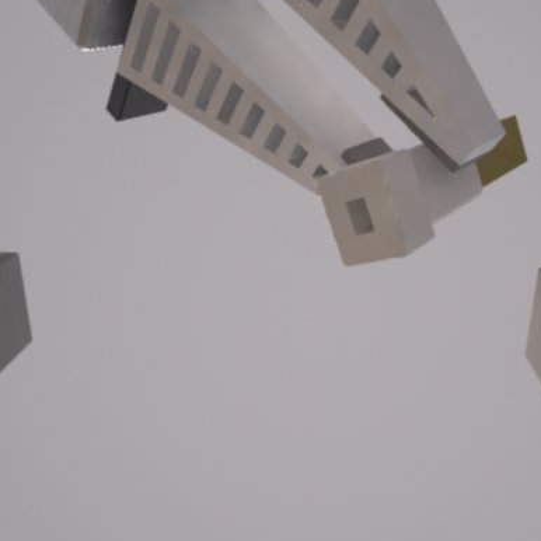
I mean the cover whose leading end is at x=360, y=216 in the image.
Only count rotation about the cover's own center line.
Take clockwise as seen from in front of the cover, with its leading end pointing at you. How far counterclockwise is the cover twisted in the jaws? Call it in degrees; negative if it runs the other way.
-31

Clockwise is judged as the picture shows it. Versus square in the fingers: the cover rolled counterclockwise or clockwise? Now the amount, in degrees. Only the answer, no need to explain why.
clockwise, 31 deg

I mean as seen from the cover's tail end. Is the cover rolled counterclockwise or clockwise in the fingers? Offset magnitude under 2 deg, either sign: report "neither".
counterclockwise
